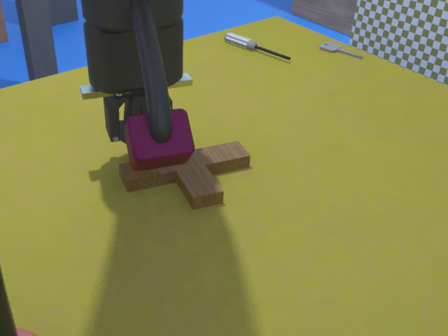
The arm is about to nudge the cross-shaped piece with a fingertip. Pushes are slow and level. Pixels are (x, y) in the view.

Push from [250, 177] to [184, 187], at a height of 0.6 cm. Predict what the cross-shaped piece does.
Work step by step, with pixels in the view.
In the view, it goes mostly left.
The center of mass is at [185, 165].
The push's line passes below the center of mass.
Pushing left, below the center of mass, turns it clockwise.
Answer: It slides, and turns clockwise by about 30° (seen from above).
